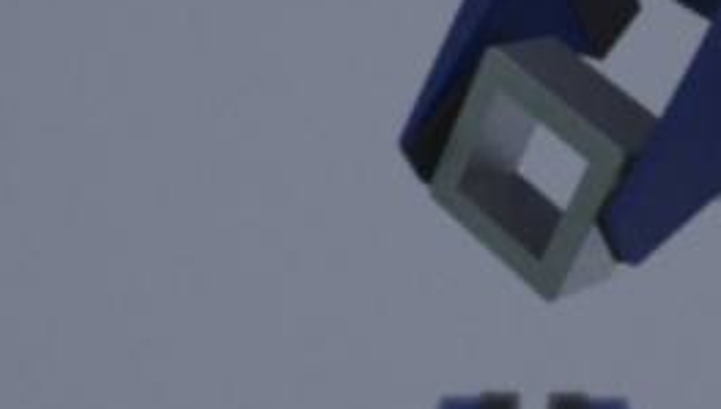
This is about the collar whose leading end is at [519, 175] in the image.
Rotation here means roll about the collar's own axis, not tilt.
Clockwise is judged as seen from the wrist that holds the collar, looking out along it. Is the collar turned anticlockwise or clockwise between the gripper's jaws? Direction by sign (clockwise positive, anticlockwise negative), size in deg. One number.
-20

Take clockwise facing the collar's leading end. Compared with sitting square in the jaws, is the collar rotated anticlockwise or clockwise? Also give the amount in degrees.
Clockwise, 20 degrees

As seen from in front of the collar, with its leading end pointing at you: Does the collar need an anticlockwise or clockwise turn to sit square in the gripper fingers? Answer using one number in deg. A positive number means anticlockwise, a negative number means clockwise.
20

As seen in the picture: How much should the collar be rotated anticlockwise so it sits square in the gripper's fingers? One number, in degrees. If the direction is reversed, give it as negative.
20
